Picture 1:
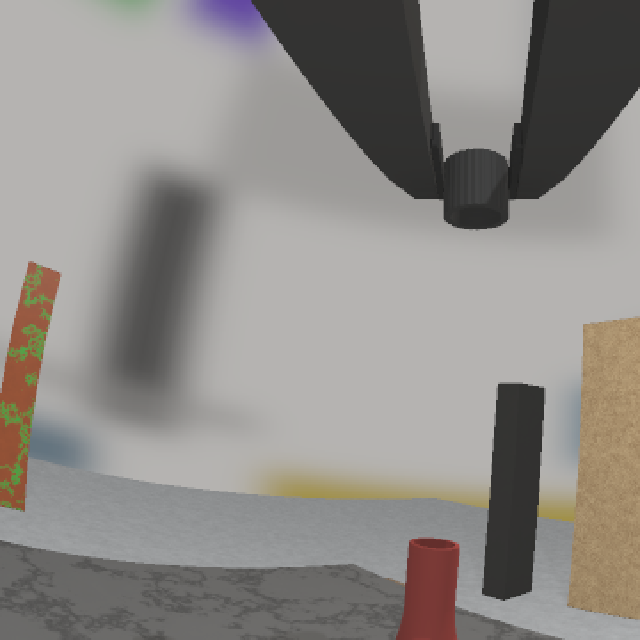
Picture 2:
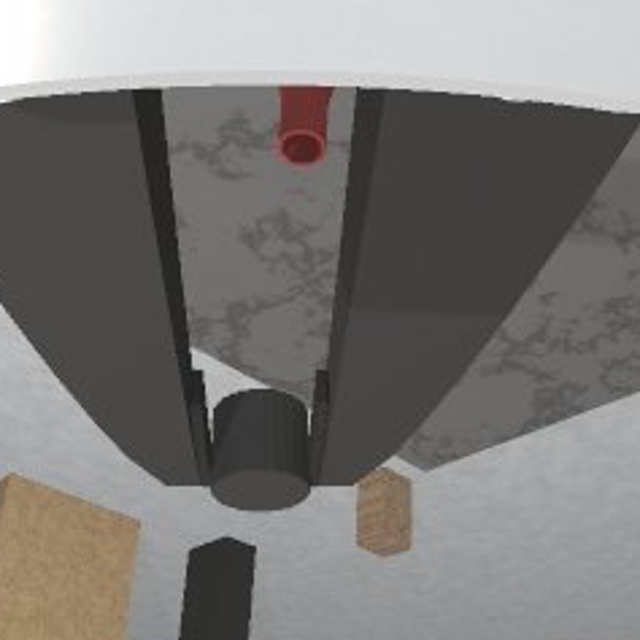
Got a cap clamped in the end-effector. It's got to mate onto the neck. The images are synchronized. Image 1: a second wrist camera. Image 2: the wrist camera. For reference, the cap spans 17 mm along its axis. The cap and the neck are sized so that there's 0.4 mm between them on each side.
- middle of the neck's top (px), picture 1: (434, 543)
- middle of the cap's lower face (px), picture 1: (476, 217)
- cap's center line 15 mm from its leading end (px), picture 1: (476, 170)
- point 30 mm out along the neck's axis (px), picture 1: (443, 435)
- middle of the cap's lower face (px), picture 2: (260, 413)
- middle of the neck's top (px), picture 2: (301, 148)
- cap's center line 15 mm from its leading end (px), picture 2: (260, 483)
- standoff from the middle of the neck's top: 89 mm
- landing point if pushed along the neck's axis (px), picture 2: (286, 124)
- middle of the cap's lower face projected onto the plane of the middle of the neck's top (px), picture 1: (449, 551)
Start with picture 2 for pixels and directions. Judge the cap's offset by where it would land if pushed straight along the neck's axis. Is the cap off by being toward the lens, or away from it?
Toward the lens, 8 mm.
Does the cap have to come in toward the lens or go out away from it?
out
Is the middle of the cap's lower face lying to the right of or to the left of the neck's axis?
left
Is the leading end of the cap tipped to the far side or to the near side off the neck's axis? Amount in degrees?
far side, 0.2°
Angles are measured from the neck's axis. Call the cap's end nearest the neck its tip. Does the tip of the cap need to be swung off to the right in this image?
Yes.
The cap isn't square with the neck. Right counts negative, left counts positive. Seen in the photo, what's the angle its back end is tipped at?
-4.5°
